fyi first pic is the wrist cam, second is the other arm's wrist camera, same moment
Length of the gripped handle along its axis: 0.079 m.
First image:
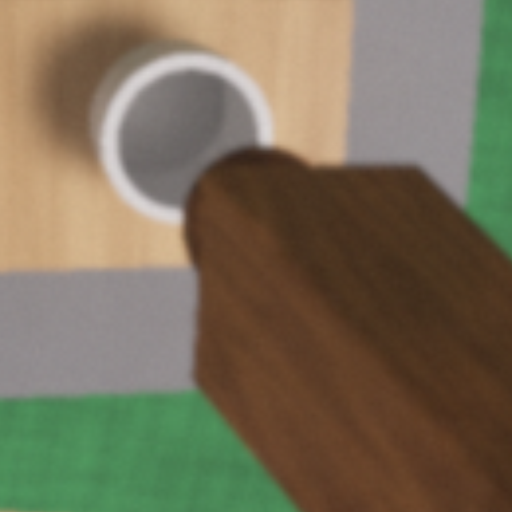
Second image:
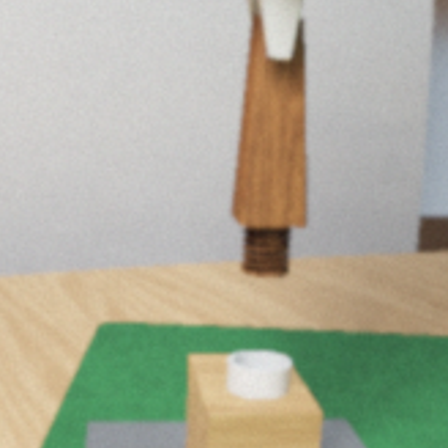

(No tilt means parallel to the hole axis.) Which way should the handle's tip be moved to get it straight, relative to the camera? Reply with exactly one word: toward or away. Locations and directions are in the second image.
toward
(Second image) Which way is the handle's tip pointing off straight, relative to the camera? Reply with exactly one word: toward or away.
away
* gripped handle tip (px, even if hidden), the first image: (253, 218)
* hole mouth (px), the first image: (188, 140)
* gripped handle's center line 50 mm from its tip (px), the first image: (465, 452)
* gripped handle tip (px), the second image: (264, 272)
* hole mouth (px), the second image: (259, 361)
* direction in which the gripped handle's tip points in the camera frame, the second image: [-0.03, 0.93, 0.37]
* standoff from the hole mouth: 29 mm
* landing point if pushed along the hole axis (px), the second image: (259, 360)
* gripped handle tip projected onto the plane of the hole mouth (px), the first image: (188, 140)
